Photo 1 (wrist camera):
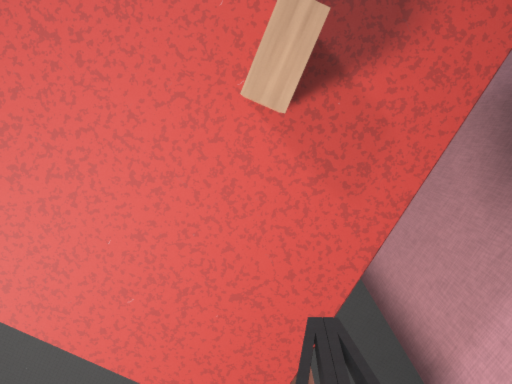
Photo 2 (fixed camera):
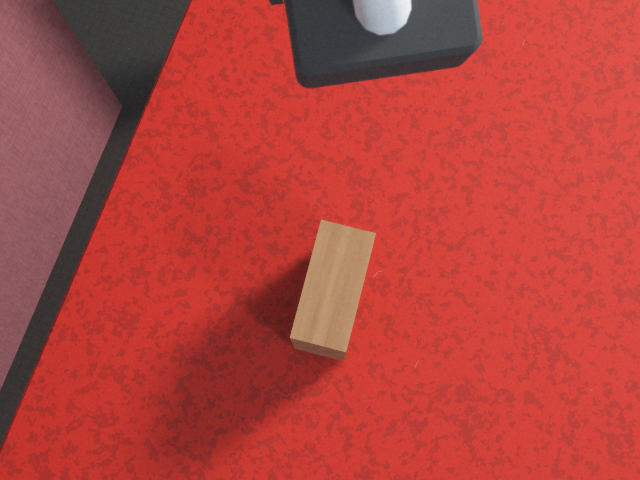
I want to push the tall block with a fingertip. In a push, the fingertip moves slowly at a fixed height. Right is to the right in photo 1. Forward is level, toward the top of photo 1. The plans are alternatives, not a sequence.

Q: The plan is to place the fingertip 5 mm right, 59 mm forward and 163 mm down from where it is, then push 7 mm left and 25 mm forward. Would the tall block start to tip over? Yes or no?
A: No

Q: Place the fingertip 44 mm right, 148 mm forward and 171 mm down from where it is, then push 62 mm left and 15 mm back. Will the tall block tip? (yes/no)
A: no

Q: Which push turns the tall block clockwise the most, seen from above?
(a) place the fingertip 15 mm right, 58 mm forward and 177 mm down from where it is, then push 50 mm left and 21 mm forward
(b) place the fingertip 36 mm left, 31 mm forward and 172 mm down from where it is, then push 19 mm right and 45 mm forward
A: (a)

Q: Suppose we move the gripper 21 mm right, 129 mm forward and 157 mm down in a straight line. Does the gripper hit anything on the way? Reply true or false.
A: true
